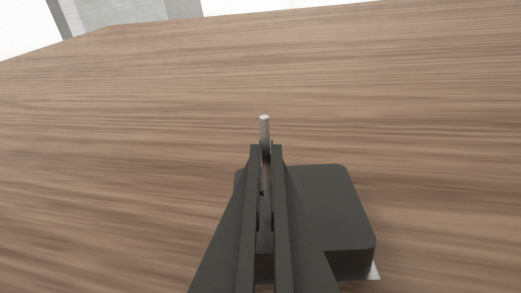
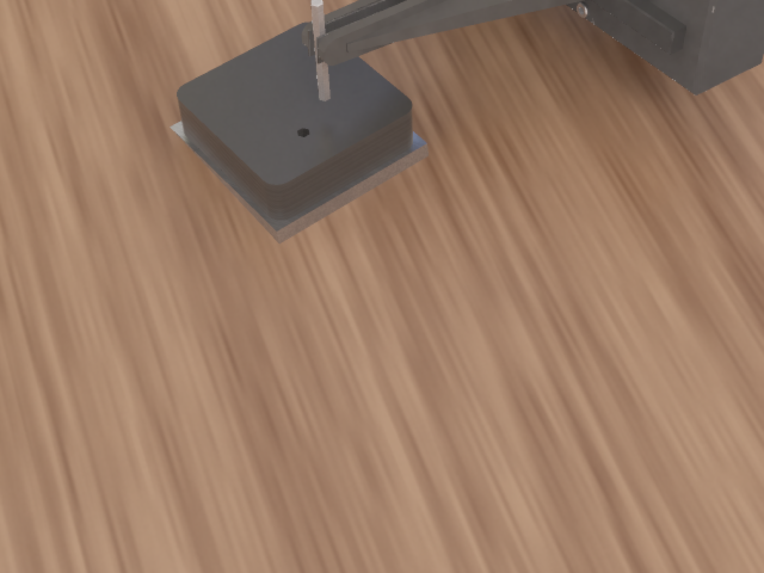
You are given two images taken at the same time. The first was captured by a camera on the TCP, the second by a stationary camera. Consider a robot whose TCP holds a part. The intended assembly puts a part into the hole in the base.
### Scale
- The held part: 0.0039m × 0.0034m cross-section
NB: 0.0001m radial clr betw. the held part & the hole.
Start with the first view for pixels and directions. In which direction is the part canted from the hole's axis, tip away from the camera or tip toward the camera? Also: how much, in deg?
0°
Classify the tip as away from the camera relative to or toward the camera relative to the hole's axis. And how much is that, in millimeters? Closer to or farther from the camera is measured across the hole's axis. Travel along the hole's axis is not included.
toward, 10.2 mm
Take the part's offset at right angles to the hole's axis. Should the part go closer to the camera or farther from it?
Farther
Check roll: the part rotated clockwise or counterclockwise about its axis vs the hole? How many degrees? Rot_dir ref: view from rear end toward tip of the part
clockwise, 1°
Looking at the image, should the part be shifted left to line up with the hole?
Yes
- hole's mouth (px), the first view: [263, 193]
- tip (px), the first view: [267, 195]
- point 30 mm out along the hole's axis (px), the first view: [259, 136]
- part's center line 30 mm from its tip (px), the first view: [265, 133]
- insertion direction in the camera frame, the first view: [0.05, 0.86, 0.52]
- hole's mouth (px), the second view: [303, 132]
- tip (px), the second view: [324, 97]
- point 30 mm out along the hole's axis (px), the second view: [295, 57]
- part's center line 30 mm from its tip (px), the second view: [318, 20]
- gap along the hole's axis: 6.9 mm
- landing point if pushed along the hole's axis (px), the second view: [325, 114]
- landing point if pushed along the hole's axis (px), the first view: [268, 208]
